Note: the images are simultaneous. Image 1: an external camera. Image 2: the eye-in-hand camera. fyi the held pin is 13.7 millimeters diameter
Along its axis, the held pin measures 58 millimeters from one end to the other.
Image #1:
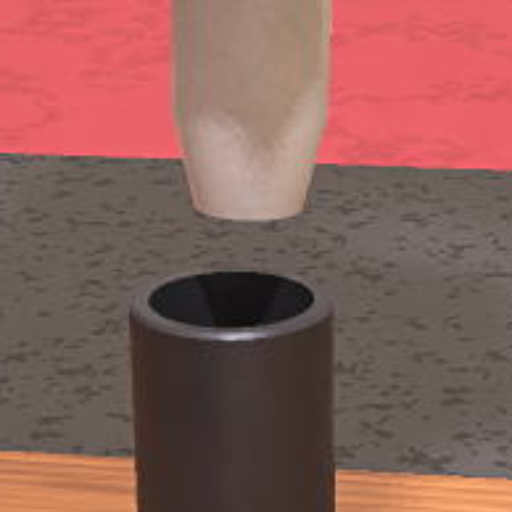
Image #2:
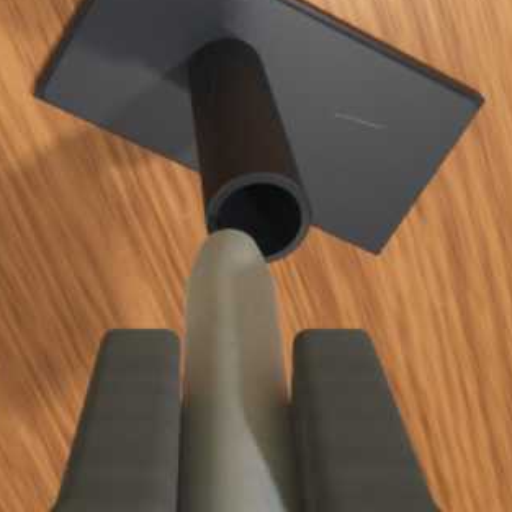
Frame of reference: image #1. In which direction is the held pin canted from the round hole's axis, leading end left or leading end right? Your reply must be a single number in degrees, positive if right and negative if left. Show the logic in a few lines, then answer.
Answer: Leading end at (248, 206)
10 mm back along its center line: (250, 93)
If it were straight, that would be at (246, 95)
The difference has a component of 3.5 px right
At about 11.54 px/mm, that's 3.5 / 11.54 = 0.3 mm
Its rear end leans asin(0.3 / 10) = 2° that way, so its leading end points left
=> -2
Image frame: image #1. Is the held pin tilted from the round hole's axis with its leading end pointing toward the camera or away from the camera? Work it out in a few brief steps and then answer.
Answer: If it were straight, the held pin would be seen about 72° from end-on
It's seen about 76° from end-on
Its rear end leans 76 - 72 = 4° away from the camera, so its leading end points toward the camera
=> toward
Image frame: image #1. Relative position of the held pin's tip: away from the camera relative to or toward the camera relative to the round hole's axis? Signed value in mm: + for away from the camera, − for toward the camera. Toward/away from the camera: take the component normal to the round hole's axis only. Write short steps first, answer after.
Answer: Image #1: leading end at (248, 206), round hole at (231, 299)
Image #2: leading end at (228, 254), round hole at (259, 220)
Let g be the gap along the axis, d the offset away from image #1's camera, and s the offset to the right in image #1
s ≈ 1.7 mm
In image #1 it looks 8.0 mm out along the axis: 0.94 g + 0.34 d = 8.0
In image #2 it looks -6.0 mm across the axis (right is positive): -0.95 d - 0.3 s = -6.0
Solving: g = 6.4 mm, d = 5.8 mm
=> 5.8
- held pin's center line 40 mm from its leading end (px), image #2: (239, 492)
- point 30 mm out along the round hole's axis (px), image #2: (290, 361)
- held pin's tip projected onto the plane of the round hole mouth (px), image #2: (224, 229)
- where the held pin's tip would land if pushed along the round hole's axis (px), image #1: (250, 277)
